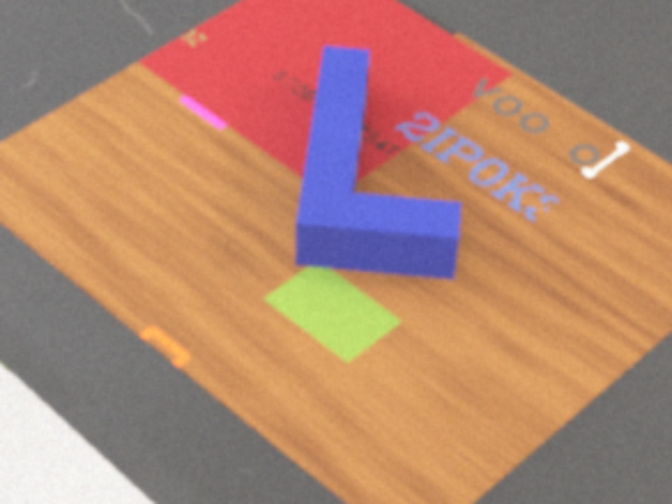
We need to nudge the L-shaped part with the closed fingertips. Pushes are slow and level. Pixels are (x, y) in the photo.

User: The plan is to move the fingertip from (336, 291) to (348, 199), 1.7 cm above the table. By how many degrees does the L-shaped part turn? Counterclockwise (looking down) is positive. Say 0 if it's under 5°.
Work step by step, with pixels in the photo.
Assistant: In the photo, it goes mostly up.
The center of mass is at (352, 176). Projected to the push's height, it's at (353, 164).
The push's line passes through the center of mass.
Pushing up, through the center of mass, slides it with almost no turn.
Answer: 0
